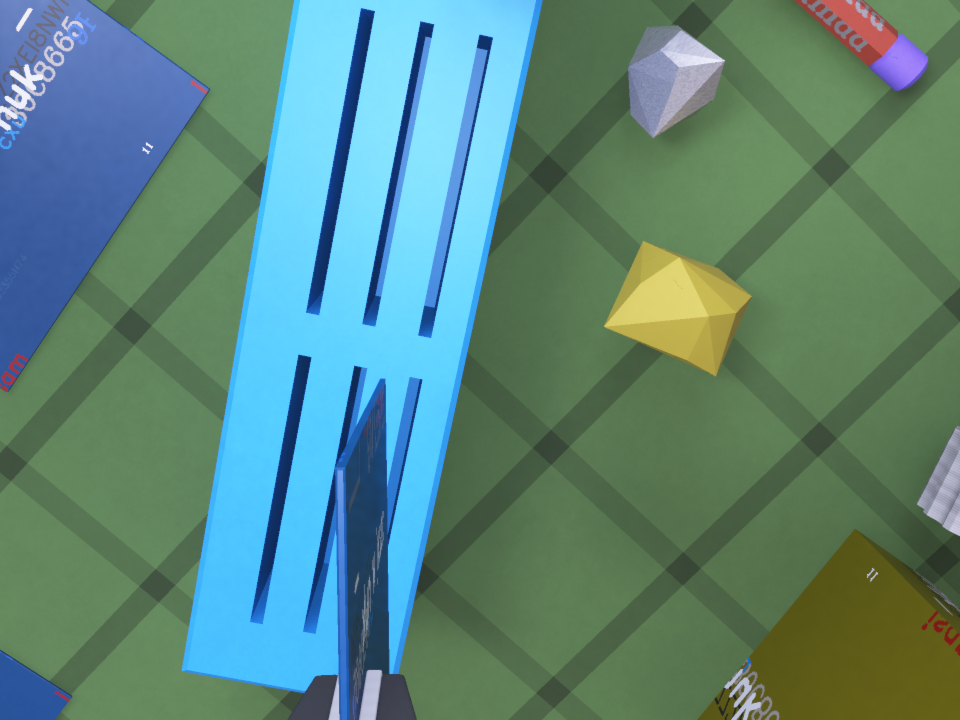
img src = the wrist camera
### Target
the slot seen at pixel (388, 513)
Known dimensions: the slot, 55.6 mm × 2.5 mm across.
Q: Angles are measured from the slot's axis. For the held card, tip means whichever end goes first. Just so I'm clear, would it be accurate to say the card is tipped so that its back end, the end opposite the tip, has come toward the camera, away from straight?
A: Yes
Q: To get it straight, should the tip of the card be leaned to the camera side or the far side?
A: Lean it 8° to the camera side.
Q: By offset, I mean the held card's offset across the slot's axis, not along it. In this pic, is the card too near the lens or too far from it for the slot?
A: Too near
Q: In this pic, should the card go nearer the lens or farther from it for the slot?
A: Farther
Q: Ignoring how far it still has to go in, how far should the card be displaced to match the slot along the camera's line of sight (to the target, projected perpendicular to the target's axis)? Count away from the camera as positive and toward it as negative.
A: +6.3 mm
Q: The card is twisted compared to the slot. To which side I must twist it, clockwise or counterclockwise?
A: Clockwise
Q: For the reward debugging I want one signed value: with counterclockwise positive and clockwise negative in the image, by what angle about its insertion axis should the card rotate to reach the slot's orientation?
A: -12°
